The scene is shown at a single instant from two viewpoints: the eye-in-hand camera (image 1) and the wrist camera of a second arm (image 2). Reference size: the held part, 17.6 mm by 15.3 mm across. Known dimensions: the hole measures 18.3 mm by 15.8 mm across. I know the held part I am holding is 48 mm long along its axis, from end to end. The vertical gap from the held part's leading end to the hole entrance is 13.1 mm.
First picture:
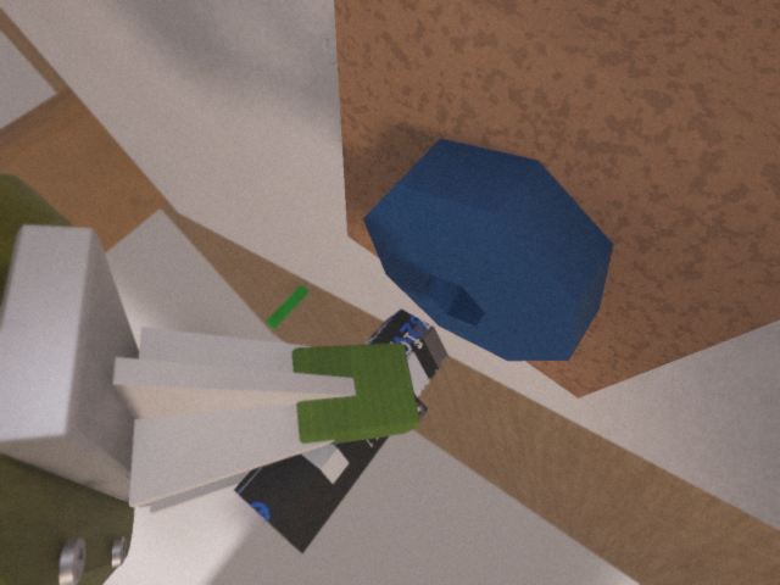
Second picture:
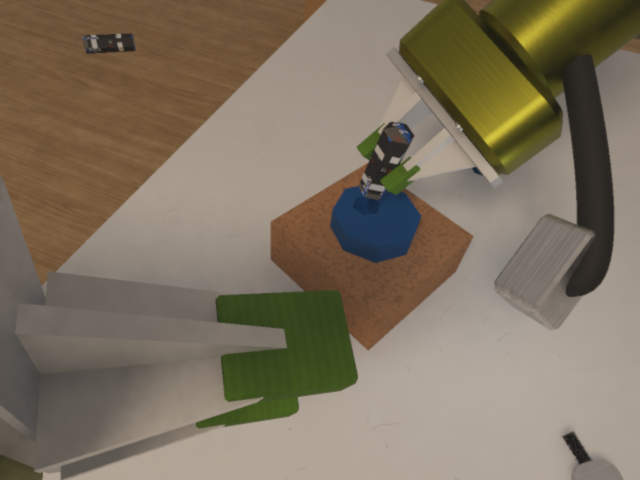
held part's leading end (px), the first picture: (416, 337)
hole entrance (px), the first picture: (453, 300)
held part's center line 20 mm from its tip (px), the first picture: (363, 401)
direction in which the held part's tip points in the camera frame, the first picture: [0.59, -0.63, 0.51]
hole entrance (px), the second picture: (366, 205)
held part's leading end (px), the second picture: (371, 188)
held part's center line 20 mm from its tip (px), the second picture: (382, 167)
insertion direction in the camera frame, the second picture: [-0.08, 0.65, 0.76]
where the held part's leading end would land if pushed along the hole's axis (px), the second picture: (368, 204)
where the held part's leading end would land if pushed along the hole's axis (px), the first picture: (447, 296)

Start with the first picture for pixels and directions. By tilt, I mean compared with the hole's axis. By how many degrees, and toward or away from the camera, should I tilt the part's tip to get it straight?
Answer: 10 degrees, toward the camera.

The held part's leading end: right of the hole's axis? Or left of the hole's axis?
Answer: left

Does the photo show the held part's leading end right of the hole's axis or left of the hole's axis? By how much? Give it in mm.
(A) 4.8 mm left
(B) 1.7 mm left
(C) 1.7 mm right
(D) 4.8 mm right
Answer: B

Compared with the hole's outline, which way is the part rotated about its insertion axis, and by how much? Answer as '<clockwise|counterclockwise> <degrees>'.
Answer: clockwise 17

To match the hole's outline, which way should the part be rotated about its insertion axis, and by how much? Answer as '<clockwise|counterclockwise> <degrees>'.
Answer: counterclockwise 17
